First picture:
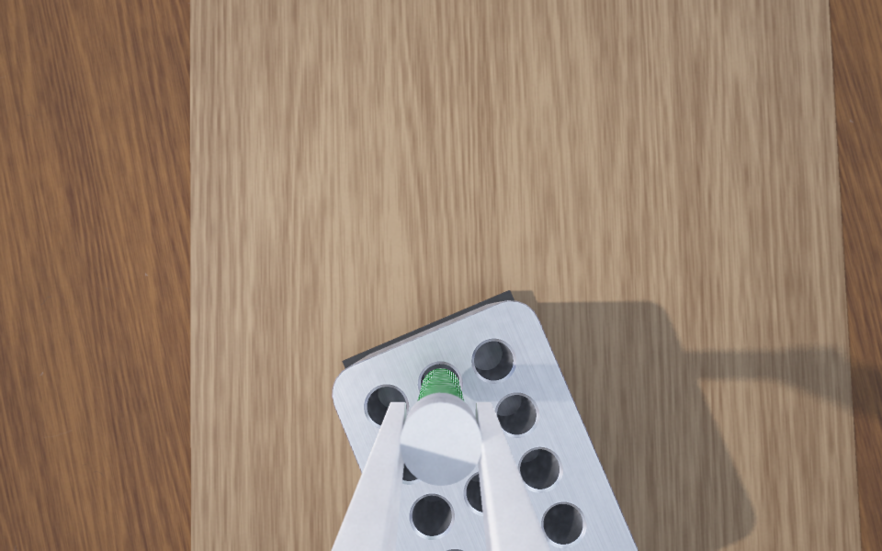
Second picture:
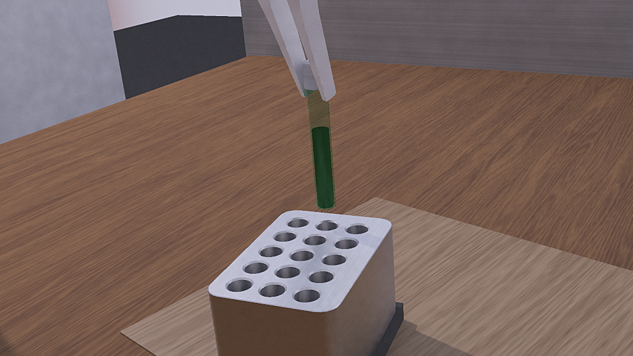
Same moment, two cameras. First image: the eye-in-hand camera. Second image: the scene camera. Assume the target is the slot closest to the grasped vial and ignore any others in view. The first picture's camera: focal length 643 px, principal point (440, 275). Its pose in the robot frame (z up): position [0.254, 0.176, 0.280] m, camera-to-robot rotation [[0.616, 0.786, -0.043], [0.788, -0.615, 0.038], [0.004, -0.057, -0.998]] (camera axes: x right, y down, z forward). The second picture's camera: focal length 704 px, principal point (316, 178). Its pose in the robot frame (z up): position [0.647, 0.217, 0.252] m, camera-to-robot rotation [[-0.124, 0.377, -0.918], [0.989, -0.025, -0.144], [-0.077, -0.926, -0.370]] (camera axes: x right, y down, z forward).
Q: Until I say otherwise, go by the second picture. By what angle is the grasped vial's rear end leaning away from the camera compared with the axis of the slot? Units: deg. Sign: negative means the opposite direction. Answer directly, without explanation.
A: 0
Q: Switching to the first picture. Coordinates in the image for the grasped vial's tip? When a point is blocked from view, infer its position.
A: (441, 387)
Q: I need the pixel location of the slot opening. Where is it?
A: (440, 383)
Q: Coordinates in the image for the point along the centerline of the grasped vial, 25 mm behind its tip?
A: (441, 397)
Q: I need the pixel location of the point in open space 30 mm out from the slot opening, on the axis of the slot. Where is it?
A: (440, 396)
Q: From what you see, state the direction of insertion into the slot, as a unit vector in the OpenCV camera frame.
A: [0.00, 0.06, 1.00]
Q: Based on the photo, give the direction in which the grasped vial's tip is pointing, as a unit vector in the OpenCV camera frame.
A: [0.00, 0.06, 1.00]
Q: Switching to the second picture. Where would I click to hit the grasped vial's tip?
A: (326, 206)
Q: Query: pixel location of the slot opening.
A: (327, 225)
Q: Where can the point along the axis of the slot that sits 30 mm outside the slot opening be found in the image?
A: (323, 178)
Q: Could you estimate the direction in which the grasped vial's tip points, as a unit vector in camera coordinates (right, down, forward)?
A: [0.08, 0.93, 0.36]
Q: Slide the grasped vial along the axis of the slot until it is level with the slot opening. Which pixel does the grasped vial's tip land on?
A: (327, 225)
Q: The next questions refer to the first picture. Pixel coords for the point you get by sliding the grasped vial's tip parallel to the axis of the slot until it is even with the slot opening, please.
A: (440, 382)
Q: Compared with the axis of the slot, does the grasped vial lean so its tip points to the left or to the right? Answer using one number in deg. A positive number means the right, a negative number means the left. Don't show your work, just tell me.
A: 0
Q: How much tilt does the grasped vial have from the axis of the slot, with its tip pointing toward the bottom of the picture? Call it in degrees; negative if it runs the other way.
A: 0
